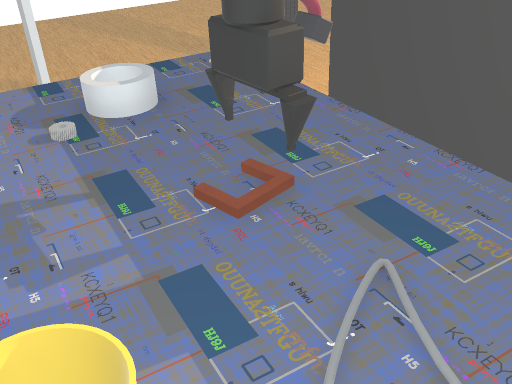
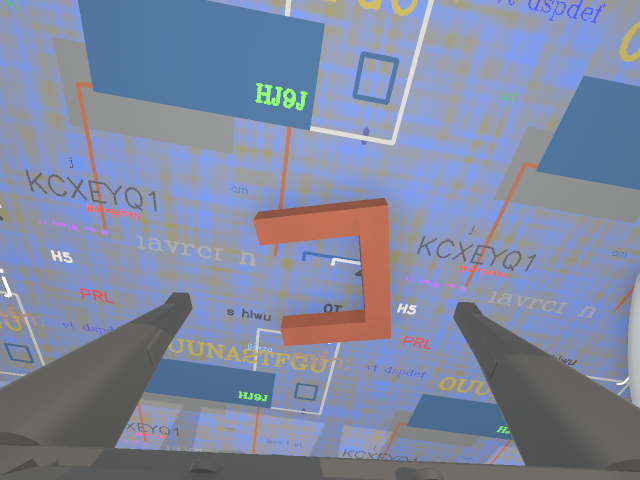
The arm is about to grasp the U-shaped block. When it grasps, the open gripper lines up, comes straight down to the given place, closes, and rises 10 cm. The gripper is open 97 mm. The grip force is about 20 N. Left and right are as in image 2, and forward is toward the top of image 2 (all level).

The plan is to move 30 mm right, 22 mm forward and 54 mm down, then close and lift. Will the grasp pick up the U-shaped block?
No.

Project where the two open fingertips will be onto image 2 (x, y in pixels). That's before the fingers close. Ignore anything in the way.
[288, 198] and [482, 203]

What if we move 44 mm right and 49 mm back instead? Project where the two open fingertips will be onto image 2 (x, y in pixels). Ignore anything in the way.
[310, 390] and [531, 399]

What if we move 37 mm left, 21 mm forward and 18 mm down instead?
[110, 228] and [353, 236]
